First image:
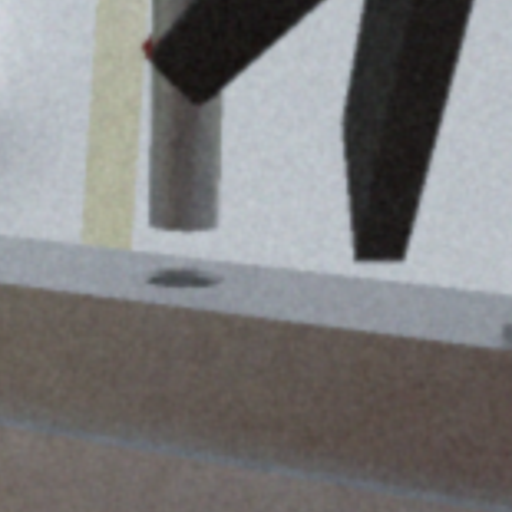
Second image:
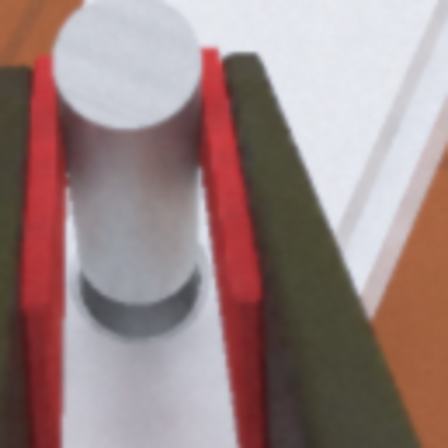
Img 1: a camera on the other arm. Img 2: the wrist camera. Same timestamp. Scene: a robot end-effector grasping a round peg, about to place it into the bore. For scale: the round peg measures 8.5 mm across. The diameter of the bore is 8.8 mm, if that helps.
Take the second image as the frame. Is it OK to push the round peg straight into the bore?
Yes. It's lined up and straight, so push it straight in.
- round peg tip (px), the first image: (183, 224)
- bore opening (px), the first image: (182, 278)
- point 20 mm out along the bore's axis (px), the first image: (186, 111)
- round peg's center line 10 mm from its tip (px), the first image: (185, 141)
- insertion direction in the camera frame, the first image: [-0.02, 0.99, 0.16]
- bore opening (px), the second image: (139, 276)
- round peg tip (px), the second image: (137, 245)
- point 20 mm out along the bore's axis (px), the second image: (135, 172)
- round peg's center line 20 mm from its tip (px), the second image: (131, 133)
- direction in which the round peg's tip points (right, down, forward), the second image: [0.03, 0.48, 0.88]
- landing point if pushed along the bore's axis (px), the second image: (139, 276)
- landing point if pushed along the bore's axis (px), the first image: (182, 278)
